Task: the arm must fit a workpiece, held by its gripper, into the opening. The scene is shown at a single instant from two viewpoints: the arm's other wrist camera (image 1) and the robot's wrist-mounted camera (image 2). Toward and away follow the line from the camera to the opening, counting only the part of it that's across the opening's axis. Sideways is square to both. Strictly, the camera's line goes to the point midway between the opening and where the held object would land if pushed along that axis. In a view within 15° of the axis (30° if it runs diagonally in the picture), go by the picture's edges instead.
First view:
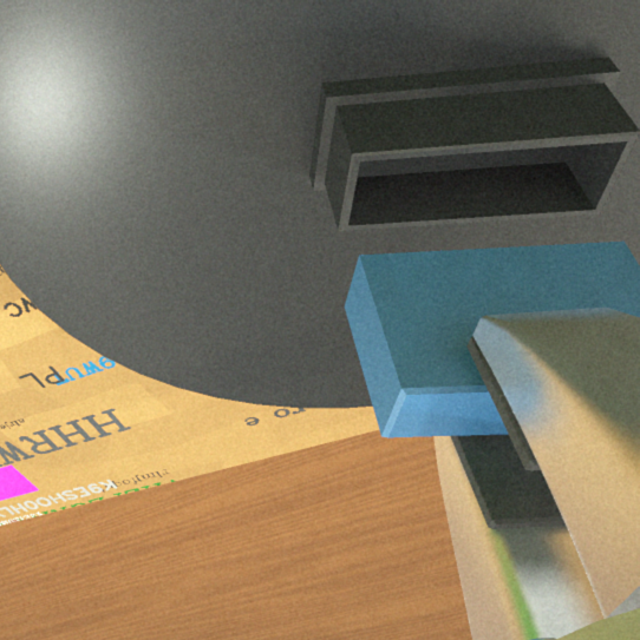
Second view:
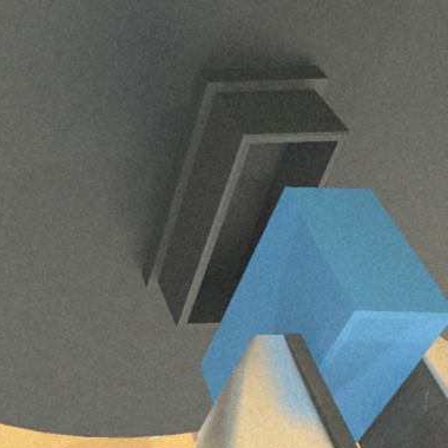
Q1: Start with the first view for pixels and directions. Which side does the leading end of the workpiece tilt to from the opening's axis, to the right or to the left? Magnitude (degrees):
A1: 0°

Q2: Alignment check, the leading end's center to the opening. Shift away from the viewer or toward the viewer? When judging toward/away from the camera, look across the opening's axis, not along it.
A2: toward

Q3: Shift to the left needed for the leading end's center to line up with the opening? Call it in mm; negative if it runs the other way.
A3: -6.1

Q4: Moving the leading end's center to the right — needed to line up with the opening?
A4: yes

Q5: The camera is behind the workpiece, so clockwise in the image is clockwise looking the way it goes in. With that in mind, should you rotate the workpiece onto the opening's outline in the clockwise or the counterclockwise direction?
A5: Rotate it in the counterclockwise direction.

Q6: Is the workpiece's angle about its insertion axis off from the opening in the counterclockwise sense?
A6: No.

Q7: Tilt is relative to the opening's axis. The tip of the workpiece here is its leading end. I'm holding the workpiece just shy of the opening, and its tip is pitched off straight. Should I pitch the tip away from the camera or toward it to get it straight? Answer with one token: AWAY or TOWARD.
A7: AWAY

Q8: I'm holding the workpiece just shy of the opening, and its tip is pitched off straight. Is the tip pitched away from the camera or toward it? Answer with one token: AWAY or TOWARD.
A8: TOWARD
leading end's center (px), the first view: (475, 272)
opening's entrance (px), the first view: (479, 186)
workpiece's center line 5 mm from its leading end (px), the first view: (485, 293)
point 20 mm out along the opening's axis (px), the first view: (515, 261)
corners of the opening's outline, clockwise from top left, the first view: (360, 161), (628, 141), (595, 209), (347, 225)
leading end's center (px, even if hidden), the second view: (274, 284)
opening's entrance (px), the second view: (255, 241)
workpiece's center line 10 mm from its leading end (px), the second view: (294, 324)
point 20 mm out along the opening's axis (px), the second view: (295, 310)
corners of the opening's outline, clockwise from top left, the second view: (251, 143), (338, 140), (258, 322), (186, 323)
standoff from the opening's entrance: 17.9 mm
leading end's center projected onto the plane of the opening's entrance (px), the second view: (239, 223)
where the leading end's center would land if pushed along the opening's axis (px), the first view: (447, 206)

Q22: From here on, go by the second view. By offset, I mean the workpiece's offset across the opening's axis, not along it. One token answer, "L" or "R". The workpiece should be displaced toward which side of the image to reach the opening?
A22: R

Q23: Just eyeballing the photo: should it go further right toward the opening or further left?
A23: It should go further right.
